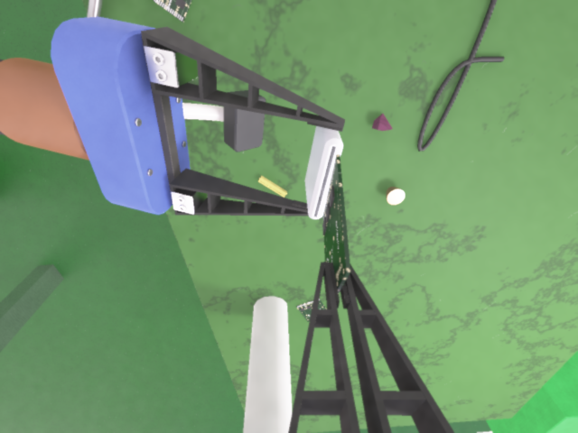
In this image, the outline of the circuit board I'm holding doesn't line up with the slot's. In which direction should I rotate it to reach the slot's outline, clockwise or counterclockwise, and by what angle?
Clockwise, 6.6°.
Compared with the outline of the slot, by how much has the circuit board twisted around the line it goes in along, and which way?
Anticlockwise, 6.6°.
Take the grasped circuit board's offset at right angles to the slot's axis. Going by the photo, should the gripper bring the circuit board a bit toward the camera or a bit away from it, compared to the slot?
A bit away from the camera, 7 mm.
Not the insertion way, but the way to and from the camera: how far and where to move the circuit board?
7 mm farther from the camera
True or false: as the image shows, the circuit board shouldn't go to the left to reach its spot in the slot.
False
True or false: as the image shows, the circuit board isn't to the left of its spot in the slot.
True
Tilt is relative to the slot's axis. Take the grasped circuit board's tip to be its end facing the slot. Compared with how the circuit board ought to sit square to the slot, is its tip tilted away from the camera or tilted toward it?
Toward it
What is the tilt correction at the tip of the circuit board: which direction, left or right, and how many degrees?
Left, 6.5°
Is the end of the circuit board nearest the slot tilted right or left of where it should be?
right
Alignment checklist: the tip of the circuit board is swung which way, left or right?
right
